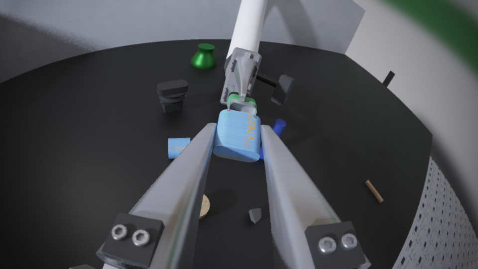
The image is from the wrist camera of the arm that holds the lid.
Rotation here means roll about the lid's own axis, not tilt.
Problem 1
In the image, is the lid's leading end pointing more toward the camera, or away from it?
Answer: away

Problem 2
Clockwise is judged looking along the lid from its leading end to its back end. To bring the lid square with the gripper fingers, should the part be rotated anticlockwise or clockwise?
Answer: clockwise

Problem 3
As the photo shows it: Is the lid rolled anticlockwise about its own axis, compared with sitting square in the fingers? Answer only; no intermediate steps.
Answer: no

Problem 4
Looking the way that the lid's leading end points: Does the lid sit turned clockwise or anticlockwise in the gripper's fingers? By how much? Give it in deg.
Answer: 13° clockwise
